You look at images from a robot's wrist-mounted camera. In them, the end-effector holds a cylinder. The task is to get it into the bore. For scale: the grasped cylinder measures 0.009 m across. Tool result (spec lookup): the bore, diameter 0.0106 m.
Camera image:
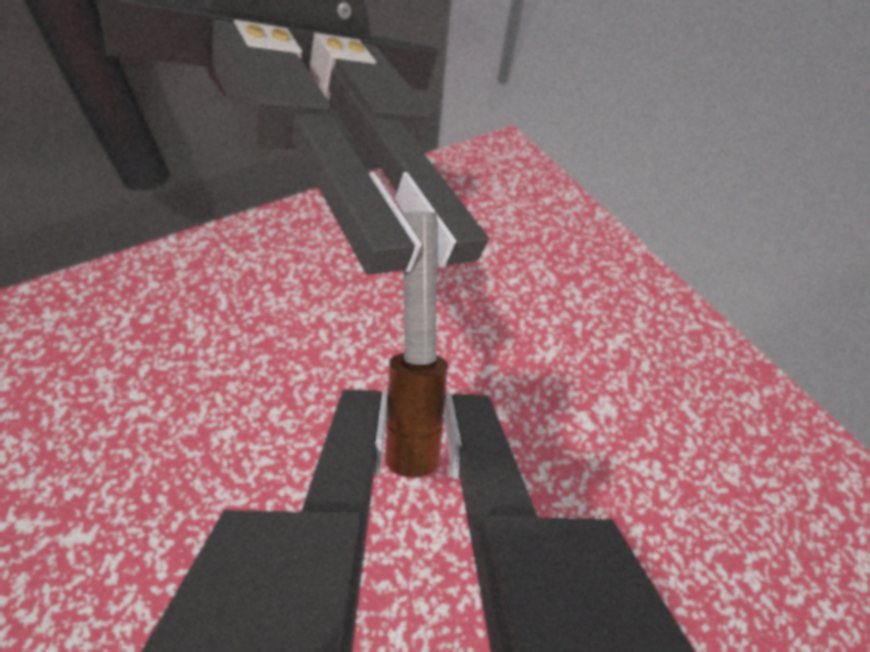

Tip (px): (420, 358)
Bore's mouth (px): (418, 363)
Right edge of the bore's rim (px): (437, 364)
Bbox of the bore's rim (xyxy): [399, 355, 437, 371]
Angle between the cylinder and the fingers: 55°
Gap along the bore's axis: 2 mm
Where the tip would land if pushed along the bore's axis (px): (420, 362)
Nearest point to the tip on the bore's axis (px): (419, 358)
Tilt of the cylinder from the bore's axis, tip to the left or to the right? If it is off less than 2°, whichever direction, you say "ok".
Right
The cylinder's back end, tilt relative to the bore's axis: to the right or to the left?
Left
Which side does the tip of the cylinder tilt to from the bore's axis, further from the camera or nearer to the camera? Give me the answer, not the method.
Nearer
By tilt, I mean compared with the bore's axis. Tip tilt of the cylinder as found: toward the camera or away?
As found, the tip is tilted 2° toward the camera.
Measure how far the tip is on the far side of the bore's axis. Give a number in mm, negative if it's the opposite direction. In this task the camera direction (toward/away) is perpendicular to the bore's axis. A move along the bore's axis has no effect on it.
0
